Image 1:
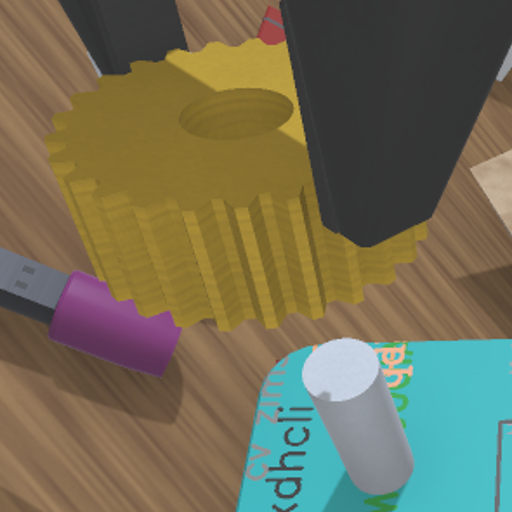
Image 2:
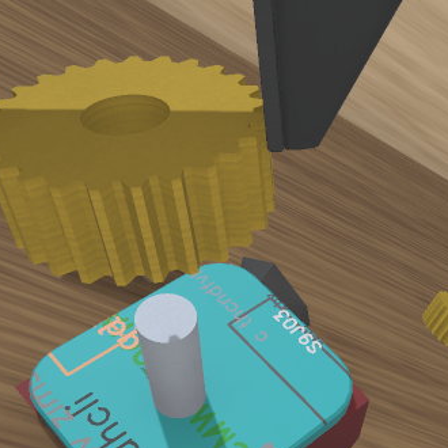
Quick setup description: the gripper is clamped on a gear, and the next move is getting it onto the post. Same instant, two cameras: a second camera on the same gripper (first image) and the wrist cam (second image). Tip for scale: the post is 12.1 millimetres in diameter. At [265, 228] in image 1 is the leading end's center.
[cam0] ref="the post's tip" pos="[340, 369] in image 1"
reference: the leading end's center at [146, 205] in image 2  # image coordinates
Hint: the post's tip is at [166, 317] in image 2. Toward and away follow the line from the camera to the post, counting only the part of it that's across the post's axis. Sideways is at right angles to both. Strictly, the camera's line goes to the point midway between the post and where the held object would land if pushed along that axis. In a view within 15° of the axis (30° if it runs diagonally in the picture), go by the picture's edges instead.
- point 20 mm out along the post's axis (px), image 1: [304, 284]
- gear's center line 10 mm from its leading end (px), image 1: [246, 153]
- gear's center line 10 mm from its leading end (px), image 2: [133, 146]
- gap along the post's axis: 32.7 mm
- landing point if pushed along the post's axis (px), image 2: [167, 326]
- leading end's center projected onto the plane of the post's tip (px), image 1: [332, 379]
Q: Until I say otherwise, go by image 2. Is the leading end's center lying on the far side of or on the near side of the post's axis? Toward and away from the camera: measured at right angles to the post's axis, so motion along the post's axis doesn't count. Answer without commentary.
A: near side
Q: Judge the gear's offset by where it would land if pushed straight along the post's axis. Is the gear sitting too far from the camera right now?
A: No
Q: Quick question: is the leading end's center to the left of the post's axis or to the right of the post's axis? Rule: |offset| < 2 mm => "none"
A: none
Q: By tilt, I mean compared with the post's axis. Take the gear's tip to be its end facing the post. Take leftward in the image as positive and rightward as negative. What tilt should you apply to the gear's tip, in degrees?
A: 3.0°
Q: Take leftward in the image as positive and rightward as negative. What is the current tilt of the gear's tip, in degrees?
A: -3.0°
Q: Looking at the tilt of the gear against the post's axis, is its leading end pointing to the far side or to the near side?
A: near side
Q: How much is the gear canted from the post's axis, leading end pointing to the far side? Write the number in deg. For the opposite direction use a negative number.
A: -13.3
